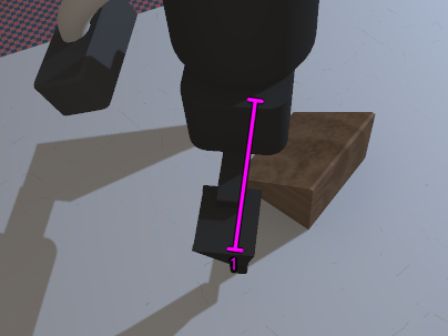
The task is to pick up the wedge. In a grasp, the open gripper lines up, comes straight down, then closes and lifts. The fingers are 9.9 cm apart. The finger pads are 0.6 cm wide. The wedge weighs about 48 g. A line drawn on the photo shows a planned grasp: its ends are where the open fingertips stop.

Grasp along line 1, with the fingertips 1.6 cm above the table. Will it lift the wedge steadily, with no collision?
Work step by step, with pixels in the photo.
Open fingertips: (235, 249) and (255, 100)
Way in: clear.
Between the pads: nothing. They close 0.3 cm short of it.
Answer: No.
